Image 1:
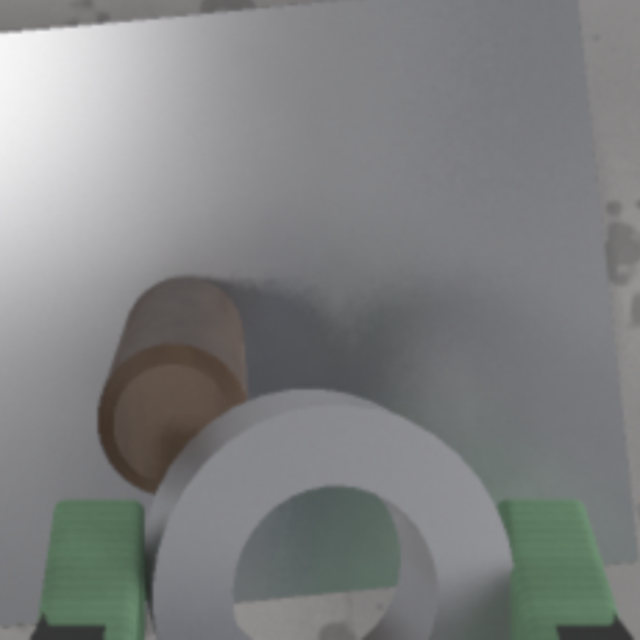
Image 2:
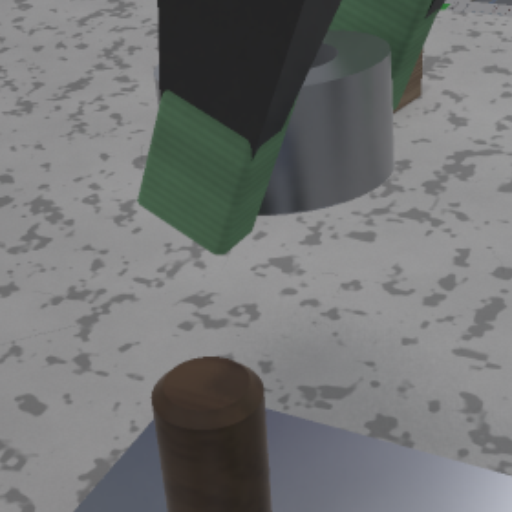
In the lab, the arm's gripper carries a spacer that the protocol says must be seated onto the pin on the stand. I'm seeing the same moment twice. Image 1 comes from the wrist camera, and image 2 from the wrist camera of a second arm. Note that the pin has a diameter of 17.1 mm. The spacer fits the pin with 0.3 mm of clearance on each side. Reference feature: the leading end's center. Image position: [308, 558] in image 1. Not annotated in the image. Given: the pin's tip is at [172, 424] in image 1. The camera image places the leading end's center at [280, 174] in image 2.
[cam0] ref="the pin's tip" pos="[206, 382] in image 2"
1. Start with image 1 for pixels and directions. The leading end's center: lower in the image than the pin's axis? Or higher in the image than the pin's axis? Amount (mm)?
6 mm lower

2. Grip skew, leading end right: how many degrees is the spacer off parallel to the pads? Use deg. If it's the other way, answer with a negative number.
-6

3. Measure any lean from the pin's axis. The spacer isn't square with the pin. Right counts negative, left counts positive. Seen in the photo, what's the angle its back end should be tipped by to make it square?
6°

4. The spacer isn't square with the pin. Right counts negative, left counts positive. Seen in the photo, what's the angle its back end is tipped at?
-6°

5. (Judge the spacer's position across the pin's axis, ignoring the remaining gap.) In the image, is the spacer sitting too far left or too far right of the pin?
Right

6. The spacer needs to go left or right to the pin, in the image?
Left

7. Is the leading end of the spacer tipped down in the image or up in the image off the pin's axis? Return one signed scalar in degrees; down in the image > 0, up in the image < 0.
6

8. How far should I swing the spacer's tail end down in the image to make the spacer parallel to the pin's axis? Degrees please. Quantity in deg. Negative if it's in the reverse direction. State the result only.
6
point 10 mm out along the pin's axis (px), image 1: [169, 444]
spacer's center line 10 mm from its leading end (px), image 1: [324, 579]
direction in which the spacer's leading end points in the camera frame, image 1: [-0.10, 0.14, 0.98]
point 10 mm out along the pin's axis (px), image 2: [200, 328]
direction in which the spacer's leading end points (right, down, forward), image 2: [0.11, 0.86, 0.49]
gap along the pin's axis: 30 mm
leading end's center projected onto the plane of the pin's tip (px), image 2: [288, 346]
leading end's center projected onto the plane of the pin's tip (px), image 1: [295, 479]
